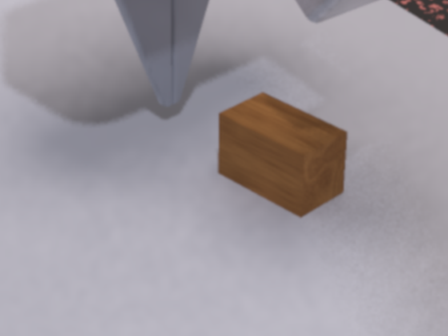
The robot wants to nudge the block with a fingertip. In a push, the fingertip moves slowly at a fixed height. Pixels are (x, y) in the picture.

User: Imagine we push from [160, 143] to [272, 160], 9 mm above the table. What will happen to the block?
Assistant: It slides along with almost no turn.

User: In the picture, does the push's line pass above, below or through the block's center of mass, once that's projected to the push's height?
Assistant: Through it
